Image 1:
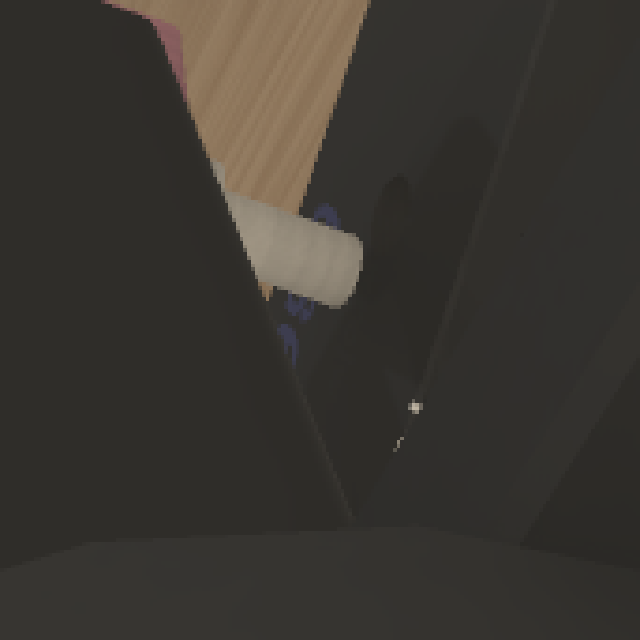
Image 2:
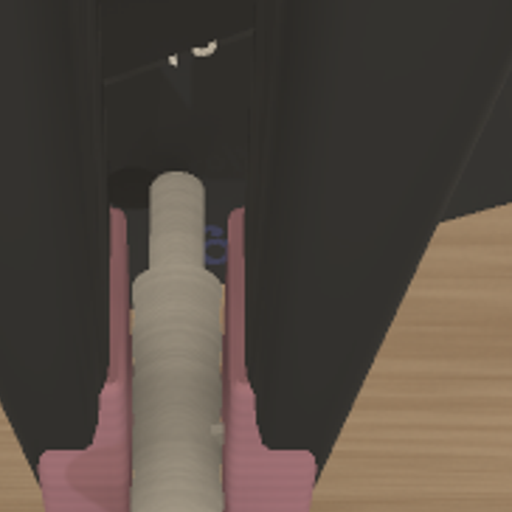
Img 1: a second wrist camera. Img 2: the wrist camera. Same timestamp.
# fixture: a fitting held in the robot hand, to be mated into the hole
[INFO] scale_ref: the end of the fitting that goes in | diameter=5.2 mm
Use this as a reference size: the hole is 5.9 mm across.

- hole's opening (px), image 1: (390, 215)
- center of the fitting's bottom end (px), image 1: (346, 272)
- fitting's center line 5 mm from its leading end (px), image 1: (282, 249)
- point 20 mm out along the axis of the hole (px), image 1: (131, 131)
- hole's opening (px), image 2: (133, 189)
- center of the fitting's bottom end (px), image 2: (176, 188)
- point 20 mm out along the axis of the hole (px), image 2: (131, 362)
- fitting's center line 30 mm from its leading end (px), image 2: (176, 470)
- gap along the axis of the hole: 2 mm
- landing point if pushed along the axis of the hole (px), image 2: (176, 173)
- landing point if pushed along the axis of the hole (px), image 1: (370, 279)

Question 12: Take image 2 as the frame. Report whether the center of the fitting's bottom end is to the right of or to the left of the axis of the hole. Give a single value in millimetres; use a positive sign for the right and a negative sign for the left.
4

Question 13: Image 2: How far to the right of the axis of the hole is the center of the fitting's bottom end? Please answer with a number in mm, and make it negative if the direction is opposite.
4

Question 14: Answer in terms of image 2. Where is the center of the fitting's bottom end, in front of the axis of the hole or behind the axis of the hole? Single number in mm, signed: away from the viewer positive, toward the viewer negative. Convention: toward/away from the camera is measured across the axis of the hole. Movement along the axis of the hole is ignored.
-2

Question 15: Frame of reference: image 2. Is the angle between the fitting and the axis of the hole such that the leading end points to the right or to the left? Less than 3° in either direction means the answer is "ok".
ok

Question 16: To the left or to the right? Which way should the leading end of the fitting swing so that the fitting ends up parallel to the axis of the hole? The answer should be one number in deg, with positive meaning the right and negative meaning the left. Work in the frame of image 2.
0

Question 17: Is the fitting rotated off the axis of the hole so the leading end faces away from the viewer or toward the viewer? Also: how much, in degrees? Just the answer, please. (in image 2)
toward, 4°

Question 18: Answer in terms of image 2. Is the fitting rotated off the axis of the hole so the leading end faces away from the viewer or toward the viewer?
toward

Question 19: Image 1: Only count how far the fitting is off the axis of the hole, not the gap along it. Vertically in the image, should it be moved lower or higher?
Higher

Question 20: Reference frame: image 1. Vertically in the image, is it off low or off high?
Low
